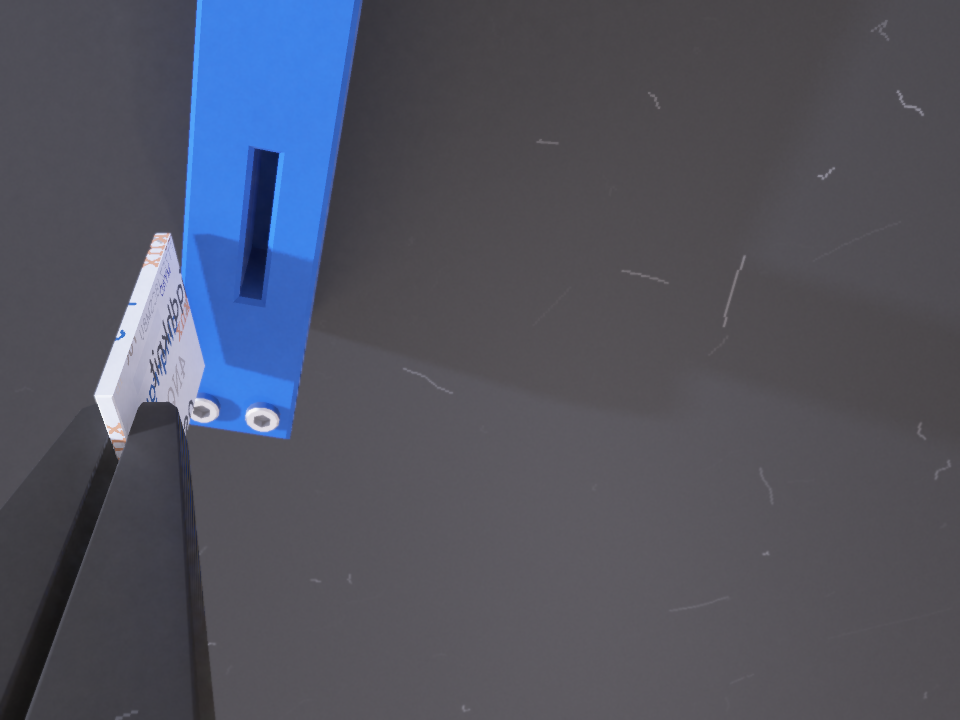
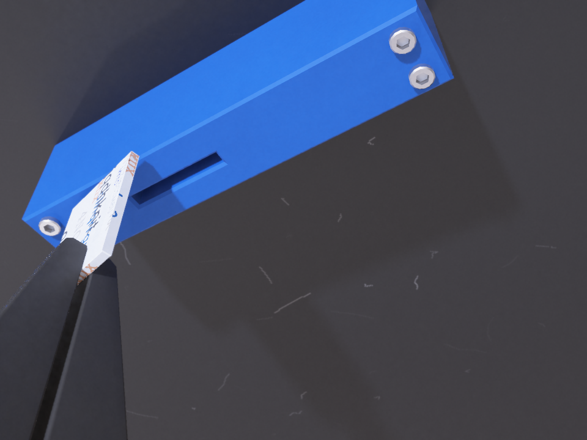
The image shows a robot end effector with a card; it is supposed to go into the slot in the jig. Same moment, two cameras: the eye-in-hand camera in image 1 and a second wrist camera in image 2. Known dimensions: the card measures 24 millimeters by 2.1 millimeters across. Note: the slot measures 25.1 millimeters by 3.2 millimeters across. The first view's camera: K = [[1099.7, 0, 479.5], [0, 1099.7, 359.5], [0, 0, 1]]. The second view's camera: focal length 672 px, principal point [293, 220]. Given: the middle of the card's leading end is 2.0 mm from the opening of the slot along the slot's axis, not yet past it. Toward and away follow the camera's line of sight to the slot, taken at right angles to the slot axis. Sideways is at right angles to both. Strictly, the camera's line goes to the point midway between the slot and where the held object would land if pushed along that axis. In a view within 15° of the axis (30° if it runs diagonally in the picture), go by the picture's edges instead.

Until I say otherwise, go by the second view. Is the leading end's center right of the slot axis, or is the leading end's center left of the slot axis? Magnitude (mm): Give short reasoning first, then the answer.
Leading end at [105, 182], slot at [176, 181]
Gap along the axis ≈ 2.0 mm
Pushed straight in, it lands at [106, 177]
Its miss has a component of 67.7 px left
Scale that way ≈ 4.37 px/mm
Offset = 67.7 / 4.37 = 15.5 mm
Final answer: left, 15.5 mm
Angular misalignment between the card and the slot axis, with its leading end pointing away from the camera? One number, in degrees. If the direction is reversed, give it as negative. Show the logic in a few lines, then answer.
Leading end at [105, 182]
20 mm back along its center line: [85, 242]
If it were straight, that would be at [85, 242]
The difference has a component of 0.0 px towards the camera
At about 3.32 px/mm, that's 0.0 / 3.32 = 0.0 mm
Its back end leans asin(0.0 / 20) = 0° that way
Final answer: 0
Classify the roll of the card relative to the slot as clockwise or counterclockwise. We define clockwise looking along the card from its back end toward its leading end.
counterclockwise
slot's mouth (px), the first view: [257, 231]
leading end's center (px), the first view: [181, 302]
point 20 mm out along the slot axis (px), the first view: [233, 325]
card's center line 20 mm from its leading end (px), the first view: [150, 399]
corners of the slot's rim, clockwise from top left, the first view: [253, 151], [278, 155], [260, 303], [238, 299]
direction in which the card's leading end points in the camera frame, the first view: [0.00, -0.66, 0.75]
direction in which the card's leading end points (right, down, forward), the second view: [0.00, -0.67, 0.75]
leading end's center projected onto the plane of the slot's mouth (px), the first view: [184, 293]
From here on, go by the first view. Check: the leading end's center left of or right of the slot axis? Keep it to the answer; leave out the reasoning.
left
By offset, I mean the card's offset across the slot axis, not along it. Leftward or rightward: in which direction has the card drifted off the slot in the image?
Leftward
